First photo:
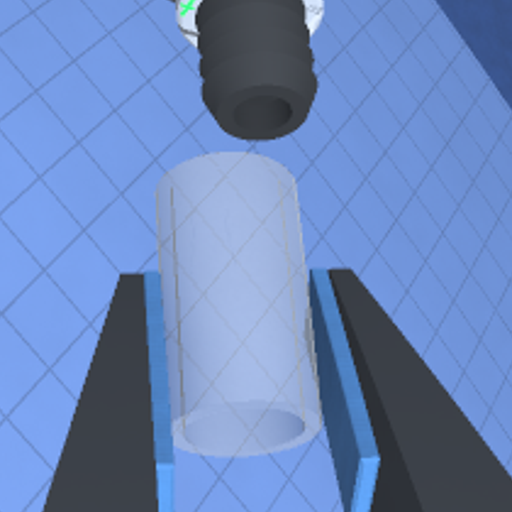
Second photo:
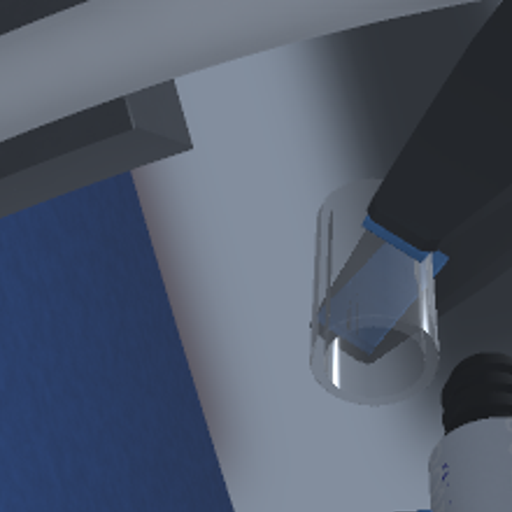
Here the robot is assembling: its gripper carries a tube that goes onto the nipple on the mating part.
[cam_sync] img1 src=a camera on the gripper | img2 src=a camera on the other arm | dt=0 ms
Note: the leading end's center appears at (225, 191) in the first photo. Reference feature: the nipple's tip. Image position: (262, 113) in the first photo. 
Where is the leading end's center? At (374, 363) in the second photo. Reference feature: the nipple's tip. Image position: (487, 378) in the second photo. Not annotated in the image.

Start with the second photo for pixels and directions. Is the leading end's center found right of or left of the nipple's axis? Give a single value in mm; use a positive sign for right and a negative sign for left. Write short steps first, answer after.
Leading end at (374, 363), nipple at (487, 378)
Gap along the axis ≈ 0.2 mm
Pushed straight on, it lands at (374, 363)
Its miss has a component of 112.1 px left
Scale that way ≈ 5.85 px/mm
Offset = 112.1 / 5.85 = 19.2 mm
Answer: -19.2

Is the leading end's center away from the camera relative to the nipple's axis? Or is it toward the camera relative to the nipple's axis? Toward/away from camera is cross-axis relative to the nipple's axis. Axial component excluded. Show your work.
The second photo: leading end at (374, 363), nipple at (487, 378)
The first photo: leading end at (225, 191), nipple at (262, 113)
Let g be the gap along the axis, d the offset away from the second photo's camera, and s the offset to the right in the second photo
s ≈ -19.1 mm
In the second photo it looks 4.8 mm out along the axis: 0.72 g - 0.69 d - 0.05 s = 4.8
In the first photo it looks -7.0 mm across the axis (right is positive): -0.81 d + 0.59 s = -7.0
Solving: g = 0.3 mm, d = -5.3 mm
Answer: Toward
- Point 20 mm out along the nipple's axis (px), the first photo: (276, 235)
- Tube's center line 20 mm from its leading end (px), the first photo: (235, 305)
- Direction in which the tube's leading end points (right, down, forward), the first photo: [-0.02, -0.92, 0.39]
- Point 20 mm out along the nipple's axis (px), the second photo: (479, 302)
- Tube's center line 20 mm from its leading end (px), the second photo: (373, 287)
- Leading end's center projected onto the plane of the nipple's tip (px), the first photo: (225, 190)

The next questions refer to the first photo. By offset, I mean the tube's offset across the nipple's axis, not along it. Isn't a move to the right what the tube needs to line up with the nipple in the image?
Yes

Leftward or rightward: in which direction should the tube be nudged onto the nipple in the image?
Rightward
